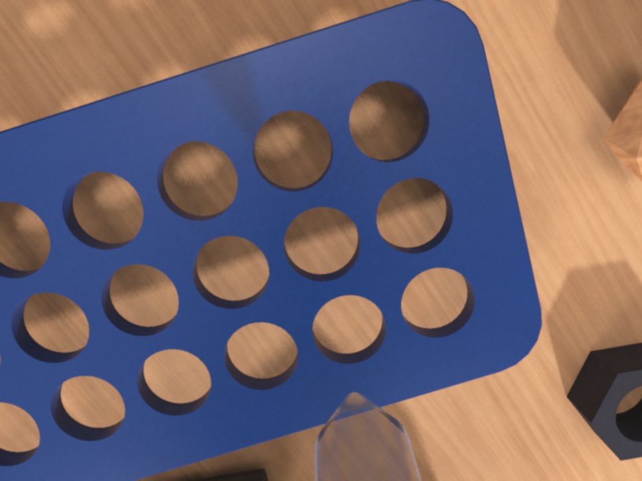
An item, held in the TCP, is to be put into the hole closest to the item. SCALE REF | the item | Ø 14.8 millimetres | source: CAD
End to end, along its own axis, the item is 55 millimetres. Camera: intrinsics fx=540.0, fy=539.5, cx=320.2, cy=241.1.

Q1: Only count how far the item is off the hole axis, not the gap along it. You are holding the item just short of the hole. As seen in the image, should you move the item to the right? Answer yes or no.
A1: Yes

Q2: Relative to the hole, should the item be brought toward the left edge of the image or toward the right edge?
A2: It should be brought toward the right edge.

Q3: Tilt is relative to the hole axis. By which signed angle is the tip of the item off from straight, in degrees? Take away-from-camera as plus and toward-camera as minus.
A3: -2°

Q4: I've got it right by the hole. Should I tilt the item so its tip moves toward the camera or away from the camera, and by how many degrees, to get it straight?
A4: Tip away from the camera, 2°

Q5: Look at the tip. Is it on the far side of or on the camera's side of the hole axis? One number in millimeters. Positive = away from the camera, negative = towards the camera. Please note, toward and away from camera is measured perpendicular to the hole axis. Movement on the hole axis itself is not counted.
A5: 3

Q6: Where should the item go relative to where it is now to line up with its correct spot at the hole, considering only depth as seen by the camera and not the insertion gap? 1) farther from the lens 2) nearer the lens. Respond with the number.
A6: 2
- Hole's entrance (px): (349, 330)
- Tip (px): (354, 401)
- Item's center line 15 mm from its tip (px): (363, 458)
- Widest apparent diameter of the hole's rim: 74 px
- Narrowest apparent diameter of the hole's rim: 68 px
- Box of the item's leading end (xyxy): [344, 392, 365, 410]
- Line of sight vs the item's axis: 33°
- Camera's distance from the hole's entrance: 12.0 cm
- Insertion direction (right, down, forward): [-0.04, -0.24, 0.97]
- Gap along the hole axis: 25 mm
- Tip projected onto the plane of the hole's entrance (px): (343, 342)
